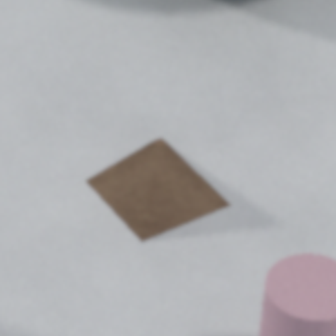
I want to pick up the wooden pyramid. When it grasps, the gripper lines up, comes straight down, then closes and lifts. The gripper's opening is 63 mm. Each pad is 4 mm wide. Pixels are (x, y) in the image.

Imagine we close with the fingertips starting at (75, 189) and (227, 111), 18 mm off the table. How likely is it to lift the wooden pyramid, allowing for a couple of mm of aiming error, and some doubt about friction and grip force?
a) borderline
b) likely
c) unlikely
a
